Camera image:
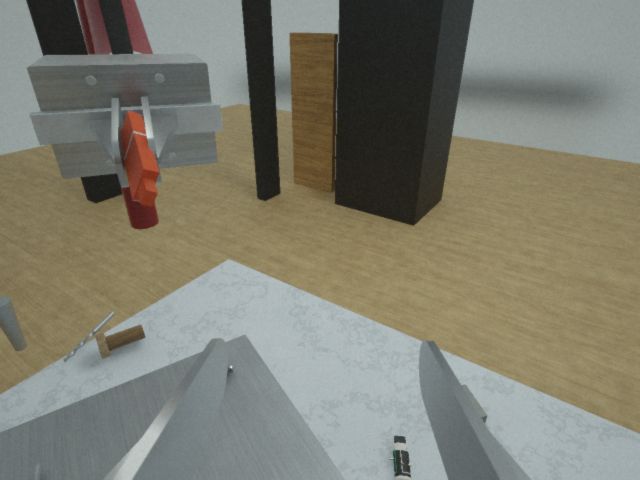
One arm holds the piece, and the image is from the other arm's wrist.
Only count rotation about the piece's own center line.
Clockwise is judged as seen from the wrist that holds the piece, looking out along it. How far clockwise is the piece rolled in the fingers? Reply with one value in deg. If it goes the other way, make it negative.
-26
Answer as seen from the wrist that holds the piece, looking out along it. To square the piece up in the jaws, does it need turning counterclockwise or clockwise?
Clockwise
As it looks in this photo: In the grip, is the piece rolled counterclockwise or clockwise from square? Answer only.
Clockwise
